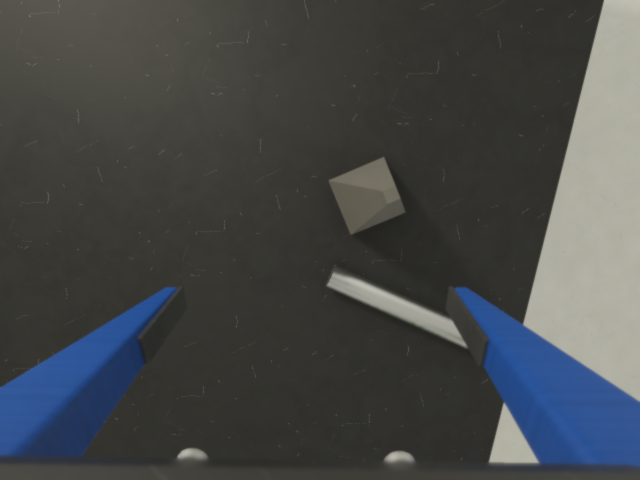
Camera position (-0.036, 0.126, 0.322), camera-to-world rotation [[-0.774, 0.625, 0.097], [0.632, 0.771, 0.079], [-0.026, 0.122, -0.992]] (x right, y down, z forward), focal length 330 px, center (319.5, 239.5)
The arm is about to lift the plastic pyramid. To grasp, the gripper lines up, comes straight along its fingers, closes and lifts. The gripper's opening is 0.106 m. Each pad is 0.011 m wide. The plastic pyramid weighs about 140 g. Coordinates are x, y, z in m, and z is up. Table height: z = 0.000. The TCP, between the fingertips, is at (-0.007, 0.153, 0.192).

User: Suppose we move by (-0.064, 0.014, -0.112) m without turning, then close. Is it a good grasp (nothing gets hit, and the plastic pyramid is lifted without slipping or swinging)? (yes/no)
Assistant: no

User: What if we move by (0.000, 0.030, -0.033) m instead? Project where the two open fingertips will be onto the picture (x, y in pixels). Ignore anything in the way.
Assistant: (251, 322) and (458, 323)

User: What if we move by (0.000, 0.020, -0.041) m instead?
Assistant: (242, 302) and (441, 302)
